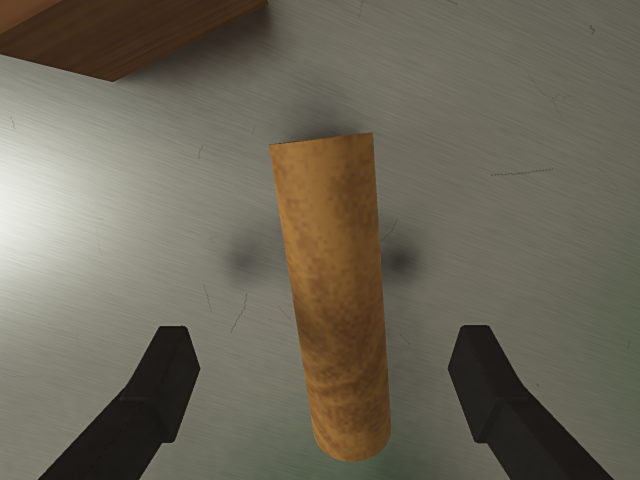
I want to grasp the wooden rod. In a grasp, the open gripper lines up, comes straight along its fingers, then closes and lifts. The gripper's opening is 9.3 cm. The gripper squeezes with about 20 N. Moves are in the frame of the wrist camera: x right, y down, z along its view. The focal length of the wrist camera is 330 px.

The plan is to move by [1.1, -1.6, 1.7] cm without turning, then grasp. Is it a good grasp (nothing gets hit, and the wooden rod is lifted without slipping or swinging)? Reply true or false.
true

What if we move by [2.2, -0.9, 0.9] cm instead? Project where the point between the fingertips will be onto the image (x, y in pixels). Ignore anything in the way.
[379, 317]

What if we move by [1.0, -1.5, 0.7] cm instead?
[350, 301]

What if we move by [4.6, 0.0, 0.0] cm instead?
[451, 347]

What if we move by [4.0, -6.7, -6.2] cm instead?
[558, 76]
